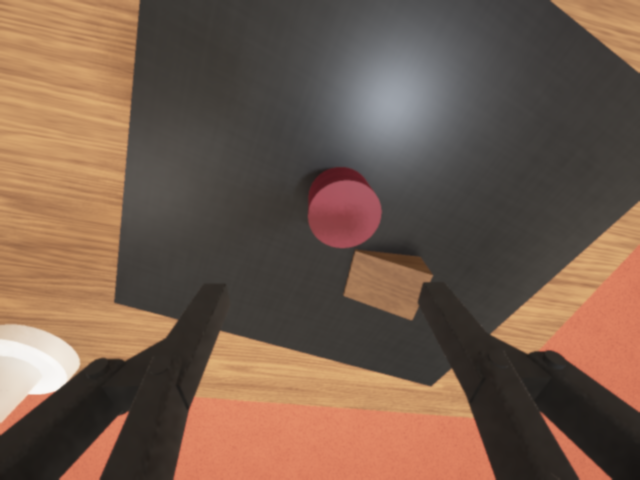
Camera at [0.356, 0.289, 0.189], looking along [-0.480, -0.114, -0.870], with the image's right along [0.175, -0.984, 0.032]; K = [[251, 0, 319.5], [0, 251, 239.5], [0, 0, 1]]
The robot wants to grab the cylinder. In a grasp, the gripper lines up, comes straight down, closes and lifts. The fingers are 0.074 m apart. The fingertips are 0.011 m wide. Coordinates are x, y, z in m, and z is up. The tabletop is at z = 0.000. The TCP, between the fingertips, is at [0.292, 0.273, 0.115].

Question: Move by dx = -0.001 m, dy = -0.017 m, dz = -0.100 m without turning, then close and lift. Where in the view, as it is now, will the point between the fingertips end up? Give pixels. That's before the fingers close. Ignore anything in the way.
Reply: [340, 206]

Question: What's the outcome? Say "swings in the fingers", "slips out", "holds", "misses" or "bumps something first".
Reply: holds
